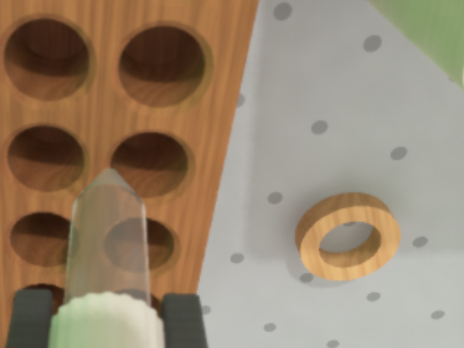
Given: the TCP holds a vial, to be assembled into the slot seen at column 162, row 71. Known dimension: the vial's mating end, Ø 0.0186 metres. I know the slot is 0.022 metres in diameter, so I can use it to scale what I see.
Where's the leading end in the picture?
[109, 175]

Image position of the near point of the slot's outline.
[160, 28]

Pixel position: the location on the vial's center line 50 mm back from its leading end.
[106, 312]

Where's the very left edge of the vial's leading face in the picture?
[100, 175]

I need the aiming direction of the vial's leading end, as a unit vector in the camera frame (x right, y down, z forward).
[0.04, -0.63, 0.77]

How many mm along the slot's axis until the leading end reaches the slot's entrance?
3.1 mm

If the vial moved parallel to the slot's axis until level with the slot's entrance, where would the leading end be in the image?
[109, 169]

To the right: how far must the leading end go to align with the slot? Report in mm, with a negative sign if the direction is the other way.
15.4

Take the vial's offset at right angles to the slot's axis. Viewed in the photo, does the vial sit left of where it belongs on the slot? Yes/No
Yes

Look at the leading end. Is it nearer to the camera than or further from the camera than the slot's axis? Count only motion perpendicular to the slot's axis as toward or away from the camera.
further

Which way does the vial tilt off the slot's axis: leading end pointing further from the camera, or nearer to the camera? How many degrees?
nearer, 3 degrees

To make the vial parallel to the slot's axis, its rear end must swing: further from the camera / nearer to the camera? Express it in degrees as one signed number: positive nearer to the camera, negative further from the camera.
3

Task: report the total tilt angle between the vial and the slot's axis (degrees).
3 degrees
